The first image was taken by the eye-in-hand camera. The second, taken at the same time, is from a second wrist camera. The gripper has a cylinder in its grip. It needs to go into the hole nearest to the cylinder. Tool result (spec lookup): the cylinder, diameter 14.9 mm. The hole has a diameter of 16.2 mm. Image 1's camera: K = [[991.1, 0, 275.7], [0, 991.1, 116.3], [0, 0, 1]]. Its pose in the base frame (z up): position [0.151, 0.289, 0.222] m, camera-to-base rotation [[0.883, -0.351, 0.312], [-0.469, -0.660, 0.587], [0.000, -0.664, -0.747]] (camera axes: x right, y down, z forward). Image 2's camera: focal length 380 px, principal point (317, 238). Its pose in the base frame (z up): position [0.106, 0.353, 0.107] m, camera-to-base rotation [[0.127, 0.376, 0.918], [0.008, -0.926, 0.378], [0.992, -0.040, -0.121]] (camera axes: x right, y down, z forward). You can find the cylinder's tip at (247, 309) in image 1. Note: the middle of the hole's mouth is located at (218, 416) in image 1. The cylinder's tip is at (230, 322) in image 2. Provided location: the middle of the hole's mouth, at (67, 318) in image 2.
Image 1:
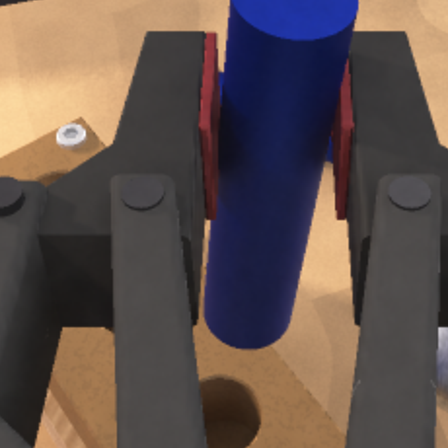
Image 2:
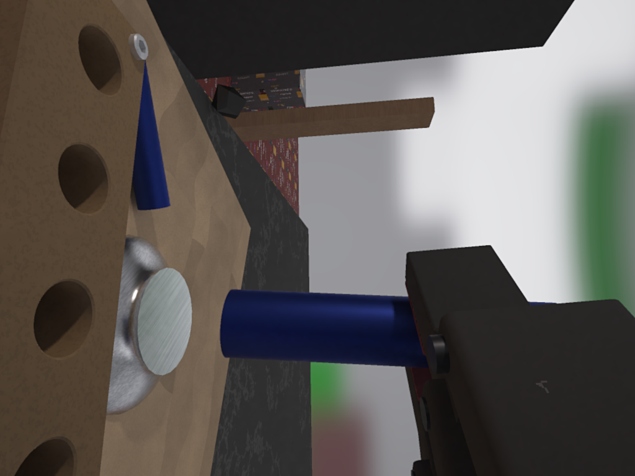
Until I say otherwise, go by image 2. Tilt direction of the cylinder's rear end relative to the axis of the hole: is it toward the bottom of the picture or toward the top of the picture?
down
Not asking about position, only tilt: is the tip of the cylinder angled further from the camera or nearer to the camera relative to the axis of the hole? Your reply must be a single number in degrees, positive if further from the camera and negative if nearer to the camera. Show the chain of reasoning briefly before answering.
If it were straight, the cylinder would be seen about 70° from end-on
It's seen about 75° from end-on
Its rear end leans 75 - 70 = 5° further from the camera, so its tip points nearer to the camera
Answer: -5
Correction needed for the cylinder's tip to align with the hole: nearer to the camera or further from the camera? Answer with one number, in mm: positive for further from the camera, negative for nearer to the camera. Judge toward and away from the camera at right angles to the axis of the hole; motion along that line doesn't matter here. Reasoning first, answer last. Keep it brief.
Image 2: tip at (230, 322), hole at (67, 318)
Image 1: tip at (247, 309), hole at (218, 416)
Let g be the gap along the axis, d the offset away from image 2's camera, and s the offset downward in image 2
s ≈ 1.5 mm
In image 2 it looks 30.3 mm out along the axis: 0.77 g + 0.64 d - 0.01 s = 30.3
In image 1 it looks 6.5 mm across the axis (right is positive): 0.86 d + 0.51 s = 6.5
Solving: g = 33.8 mm, d = 6.7 mm
Answer: -6.7
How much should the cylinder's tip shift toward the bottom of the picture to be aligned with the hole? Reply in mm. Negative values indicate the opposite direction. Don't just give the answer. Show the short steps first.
Tip at (230, 322), hole at (67, 318)
Gap along the axis ≈ 34.0 mm
Pushed straight in, it lands at (89, 324)
Its miss has a component of 6.7 px toward the bottom of the picture
Scale that way ≈ 4.6 px/mm
Offset = 6.7 / 4.6 = 1.5 mm
Answer: -1.5
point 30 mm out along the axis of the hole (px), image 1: (211, 337)
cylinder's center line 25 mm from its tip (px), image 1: (260, 222)
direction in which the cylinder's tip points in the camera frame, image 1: [-0.10, 0.66, 0.74]
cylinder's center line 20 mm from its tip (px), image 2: (320, 326)
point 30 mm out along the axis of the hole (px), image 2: (200, 316)
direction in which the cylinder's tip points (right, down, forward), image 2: [-1.00, -0.03, 0.05]
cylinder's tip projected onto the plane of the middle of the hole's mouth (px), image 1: (251, 401)
